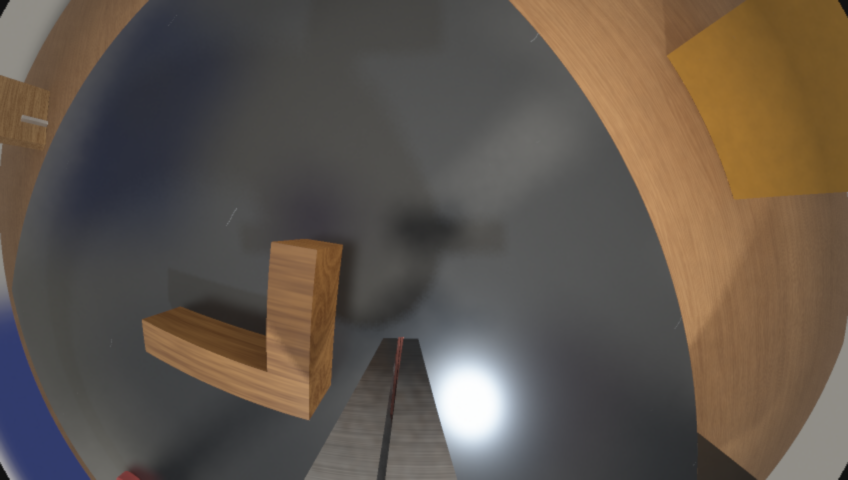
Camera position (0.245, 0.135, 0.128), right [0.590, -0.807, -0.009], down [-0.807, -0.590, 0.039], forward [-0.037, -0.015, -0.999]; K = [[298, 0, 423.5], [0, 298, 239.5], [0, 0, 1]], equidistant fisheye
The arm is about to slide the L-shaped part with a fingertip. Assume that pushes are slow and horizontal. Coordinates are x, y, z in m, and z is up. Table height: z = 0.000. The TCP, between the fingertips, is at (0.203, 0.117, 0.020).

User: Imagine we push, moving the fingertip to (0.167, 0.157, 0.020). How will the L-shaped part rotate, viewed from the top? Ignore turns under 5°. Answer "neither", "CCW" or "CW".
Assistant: neither
